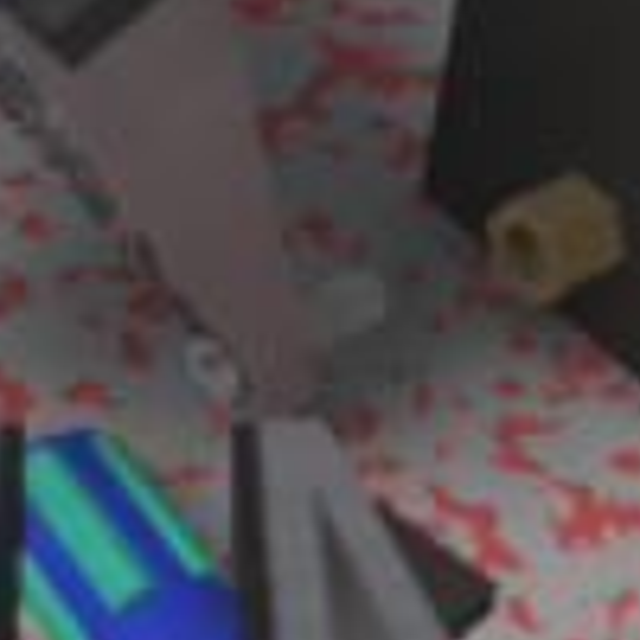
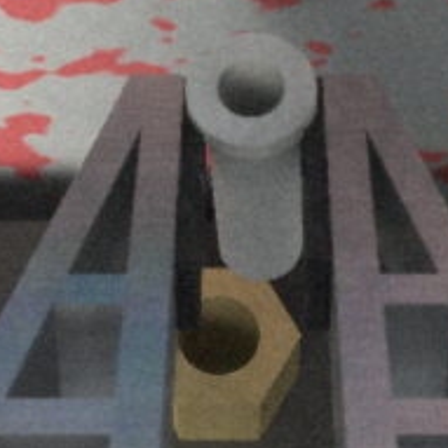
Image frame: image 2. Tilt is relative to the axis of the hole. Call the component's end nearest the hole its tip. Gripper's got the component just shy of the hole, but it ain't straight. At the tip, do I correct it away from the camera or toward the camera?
Away
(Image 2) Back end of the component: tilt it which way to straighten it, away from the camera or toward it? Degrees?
Toward the camera, 3.4°
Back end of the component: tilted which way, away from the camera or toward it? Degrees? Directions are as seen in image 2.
Away from the camera, 3.4°
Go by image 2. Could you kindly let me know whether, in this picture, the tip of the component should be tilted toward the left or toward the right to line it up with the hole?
The tip should be tilted toward the left.
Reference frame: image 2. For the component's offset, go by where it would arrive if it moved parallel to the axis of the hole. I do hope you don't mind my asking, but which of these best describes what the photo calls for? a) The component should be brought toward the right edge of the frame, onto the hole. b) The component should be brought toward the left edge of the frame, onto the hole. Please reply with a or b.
b
